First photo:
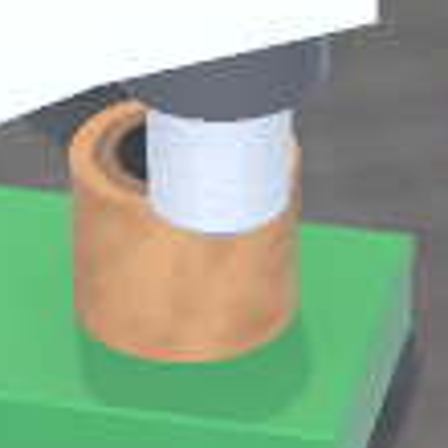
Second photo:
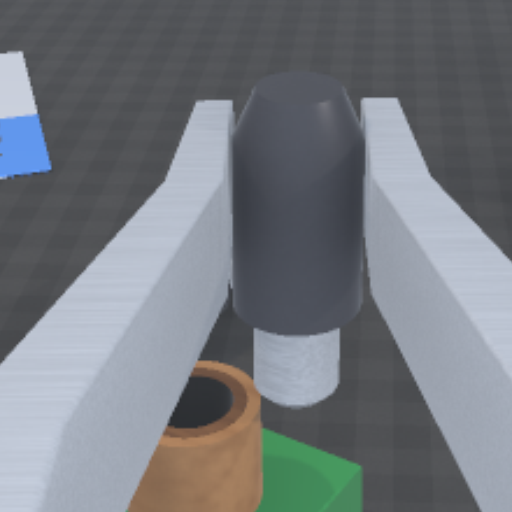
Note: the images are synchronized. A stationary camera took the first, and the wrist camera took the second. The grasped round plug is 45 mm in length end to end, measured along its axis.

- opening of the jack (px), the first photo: (184, 151)
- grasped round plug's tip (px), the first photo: (218, 211)
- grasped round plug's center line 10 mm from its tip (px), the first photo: (219, 107)
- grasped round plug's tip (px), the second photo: (296, 389)
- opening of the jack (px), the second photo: (190, 401)
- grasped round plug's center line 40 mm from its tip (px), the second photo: (298, 120)
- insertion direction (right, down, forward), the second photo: [0.00, 0.96, 0.29]
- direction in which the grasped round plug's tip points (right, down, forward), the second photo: [-0.02, 0.96, 0.29]
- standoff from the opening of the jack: 3.0 mm
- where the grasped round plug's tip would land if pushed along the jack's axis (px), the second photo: (296, 408)
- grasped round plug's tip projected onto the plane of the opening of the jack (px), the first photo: (218, 243)
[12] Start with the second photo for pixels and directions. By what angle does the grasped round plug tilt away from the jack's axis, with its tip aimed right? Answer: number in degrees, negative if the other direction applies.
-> -1
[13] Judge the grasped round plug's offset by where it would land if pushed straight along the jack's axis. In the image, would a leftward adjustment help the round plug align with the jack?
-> Yes
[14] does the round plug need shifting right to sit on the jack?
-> no
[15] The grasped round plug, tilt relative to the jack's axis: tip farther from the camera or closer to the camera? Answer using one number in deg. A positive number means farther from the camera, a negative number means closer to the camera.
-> 0
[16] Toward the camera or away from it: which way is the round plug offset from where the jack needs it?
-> Toward
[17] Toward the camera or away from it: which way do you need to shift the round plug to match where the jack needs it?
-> Away
